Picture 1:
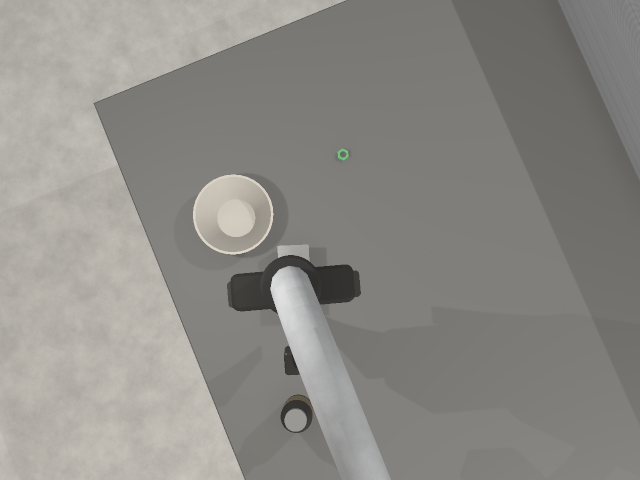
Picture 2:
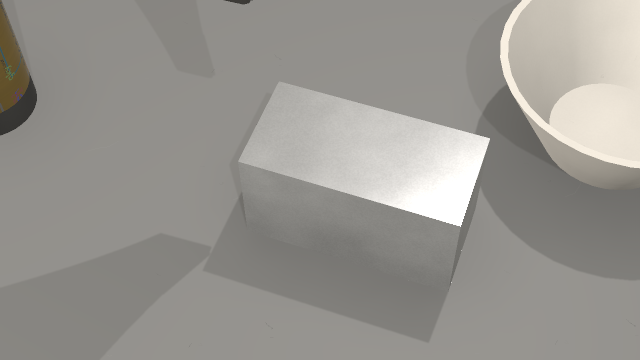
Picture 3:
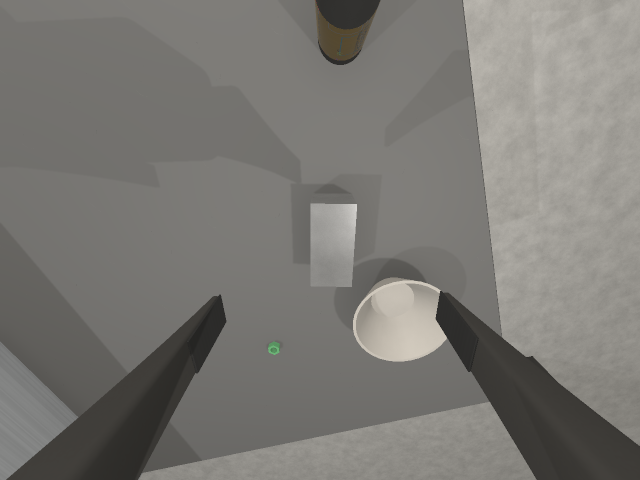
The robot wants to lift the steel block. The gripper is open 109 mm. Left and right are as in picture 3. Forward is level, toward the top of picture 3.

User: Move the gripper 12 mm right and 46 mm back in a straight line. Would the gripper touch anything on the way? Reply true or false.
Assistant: false
